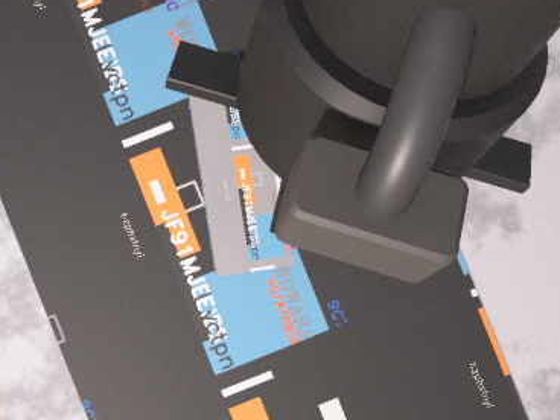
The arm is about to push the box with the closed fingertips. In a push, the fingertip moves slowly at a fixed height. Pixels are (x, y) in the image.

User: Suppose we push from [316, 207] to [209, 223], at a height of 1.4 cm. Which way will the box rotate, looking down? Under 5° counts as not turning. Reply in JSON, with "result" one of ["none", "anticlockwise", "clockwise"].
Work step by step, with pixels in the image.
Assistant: In the image, it goes mostly left.
The center of mass is at [238, 179].
The push's line passes below the center of mass.
Pushing left, below the center of mass, turns it clockwise.
Answer: {"result": "clockwise"}
